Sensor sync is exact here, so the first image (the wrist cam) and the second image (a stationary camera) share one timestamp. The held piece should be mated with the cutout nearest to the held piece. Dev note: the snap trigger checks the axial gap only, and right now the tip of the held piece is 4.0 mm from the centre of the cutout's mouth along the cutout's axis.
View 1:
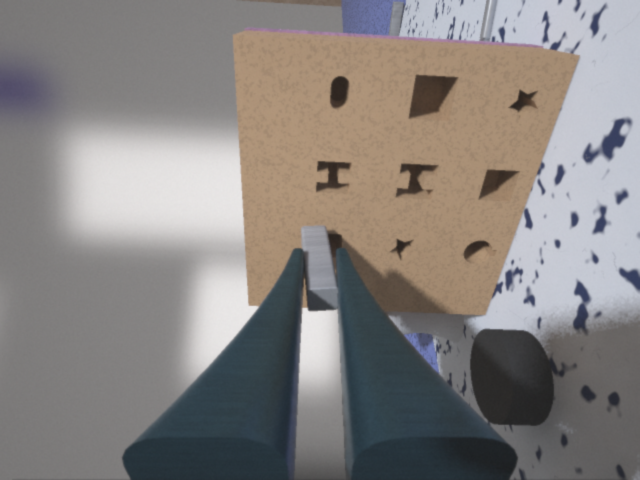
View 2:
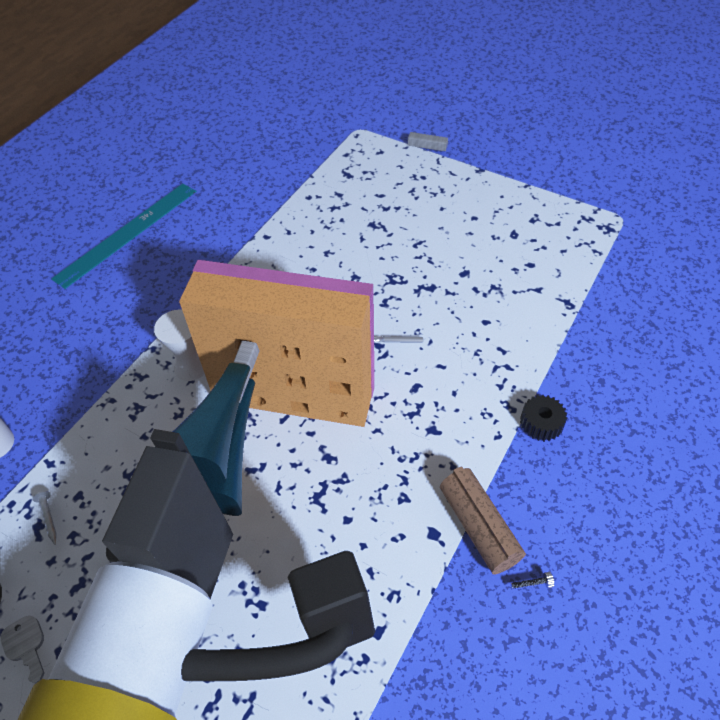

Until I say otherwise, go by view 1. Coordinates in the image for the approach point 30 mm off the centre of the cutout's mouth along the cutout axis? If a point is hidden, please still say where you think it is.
(329, 289)

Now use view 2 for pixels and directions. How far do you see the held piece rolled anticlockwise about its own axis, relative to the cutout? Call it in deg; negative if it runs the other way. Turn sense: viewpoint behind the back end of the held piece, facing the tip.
3

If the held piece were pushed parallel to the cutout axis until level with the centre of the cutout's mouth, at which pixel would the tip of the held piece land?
(252, 340)

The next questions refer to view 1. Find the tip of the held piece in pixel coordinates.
(313, 236)

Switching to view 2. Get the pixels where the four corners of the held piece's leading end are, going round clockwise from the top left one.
(241, 340), (256, 342), (260, 351), (245, 348)

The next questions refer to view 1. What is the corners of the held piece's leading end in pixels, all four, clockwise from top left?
(300, 225), (326, 224), (326, 245), (301, 246)

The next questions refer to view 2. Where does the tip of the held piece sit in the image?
(250, 345)

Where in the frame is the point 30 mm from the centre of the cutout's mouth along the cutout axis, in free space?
(229, 382)

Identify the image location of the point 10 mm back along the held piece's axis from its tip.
(245, 358)

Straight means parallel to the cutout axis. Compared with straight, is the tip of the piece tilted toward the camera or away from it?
The tip is tilted 6° toward the camera.

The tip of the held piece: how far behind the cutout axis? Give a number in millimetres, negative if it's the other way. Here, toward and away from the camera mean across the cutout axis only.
-9

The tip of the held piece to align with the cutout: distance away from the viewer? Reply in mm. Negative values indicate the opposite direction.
9

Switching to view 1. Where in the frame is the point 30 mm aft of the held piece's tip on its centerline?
(320, 283)

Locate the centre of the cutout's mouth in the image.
(328, 245)

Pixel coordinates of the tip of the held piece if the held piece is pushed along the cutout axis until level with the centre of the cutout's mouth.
(313, 231)

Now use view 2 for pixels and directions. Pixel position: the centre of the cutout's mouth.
(243, 345)

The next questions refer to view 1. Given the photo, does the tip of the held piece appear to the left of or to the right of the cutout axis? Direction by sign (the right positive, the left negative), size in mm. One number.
-6
